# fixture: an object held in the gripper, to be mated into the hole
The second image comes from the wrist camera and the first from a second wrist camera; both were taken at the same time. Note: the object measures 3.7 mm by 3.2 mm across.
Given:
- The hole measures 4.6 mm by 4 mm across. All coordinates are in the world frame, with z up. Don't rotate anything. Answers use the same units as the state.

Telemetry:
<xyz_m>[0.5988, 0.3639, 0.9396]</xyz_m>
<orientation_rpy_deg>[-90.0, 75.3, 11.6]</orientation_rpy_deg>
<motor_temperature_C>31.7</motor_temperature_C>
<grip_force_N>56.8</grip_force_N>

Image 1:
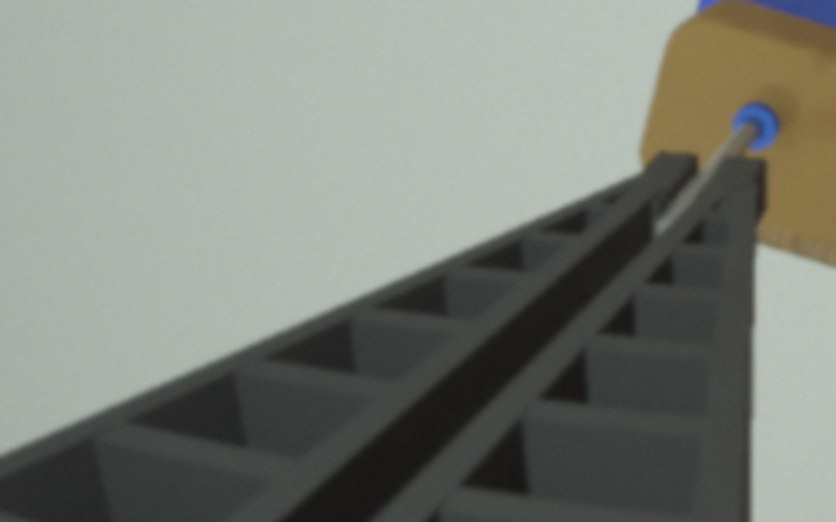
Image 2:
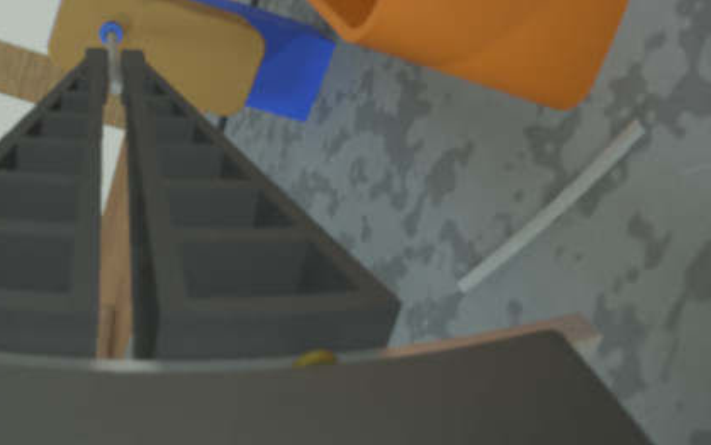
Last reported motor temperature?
31.7 C
